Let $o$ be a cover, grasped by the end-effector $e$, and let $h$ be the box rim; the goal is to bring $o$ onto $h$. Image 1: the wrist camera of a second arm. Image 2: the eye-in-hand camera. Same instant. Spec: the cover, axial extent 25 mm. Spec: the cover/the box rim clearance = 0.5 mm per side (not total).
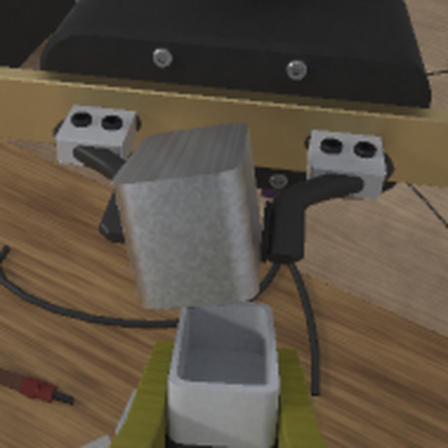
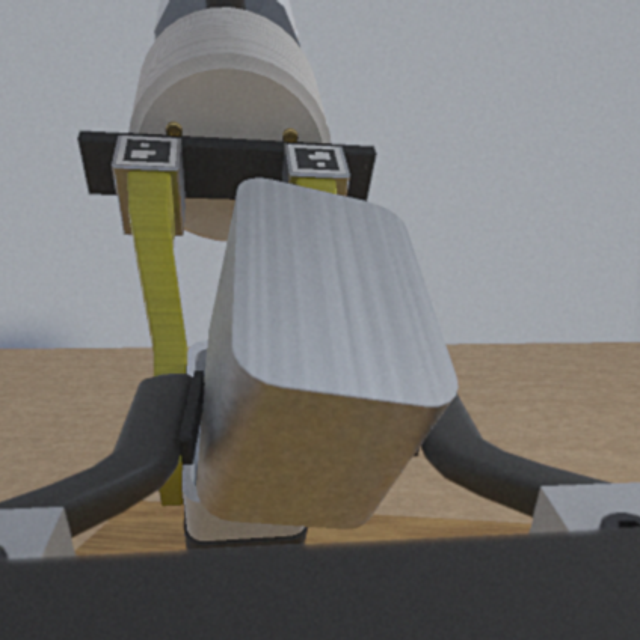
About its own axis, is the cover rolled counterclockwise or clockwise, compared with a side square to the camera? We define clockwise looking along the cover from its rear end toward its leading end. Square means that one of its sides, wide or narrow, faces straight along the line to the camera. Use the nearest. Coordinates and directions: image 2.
counterclockwise
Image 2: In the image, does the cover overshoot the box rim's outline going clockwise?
Yes.
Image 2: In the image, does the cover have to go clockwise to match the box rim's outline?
No.
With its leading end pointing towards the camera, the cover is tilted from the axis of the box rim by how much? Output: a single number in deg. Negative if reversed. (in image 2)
2
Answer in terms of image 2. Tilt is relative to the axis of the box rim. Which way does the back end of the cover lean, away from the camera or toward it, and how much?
Away from the camera, 2 degrees.
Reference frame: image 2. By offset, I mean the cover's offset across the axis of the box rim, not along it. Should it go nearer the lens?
No
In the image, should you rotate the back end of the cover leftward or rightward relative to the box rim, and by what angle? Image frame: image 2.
Leftward, 10°
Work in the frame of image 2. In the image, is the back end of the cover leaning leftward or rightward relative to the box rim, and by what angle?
Rightward, 10°
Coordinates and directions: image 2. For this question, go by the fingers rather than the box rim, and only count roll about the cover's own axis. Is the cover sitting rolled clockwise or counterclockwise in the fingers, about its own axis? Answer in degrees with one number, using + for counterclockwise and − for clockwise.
0
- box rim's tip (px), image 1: [225, 340]
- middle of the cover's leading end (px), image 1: [205, 264]
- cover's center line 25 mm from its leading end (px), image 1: [186, 151]
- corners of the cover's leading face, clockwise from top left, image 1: [165, 235], [262, 225], [259, 302], [134, 312]
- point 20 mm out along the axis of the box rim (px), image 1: [229, 251]
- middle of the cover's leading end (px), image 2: [284, 409]
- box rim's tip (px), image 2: [246, 411]
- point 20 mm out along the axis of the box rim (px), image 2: [249, 328]
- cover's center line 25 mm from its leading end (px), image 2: [334, 277]
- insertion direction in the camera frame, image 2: [-0.11, 0.68, 0.73]
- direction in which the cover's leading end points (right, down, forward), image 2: [-0.28, 0.68, 0.68]
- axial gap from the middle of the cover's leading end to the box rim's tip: 13 mm
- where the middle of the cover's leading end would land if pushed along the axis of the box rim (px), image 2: [278, 457]
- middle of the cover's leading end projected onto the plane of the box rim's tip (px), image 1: [204, 315]
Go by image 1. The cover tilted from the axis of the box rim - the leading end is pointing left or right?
right
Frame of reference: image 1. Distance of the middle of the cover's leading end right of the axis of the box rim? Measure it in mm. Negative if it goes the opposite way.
-5
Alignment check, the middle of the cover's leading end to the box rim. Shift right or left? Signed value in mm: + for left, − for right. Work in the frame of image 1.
-5
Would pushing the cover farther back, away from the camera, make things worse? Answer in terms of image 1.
Yes
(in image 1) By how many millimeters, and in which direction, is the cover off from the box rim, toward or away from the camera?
10 mm away from the camera
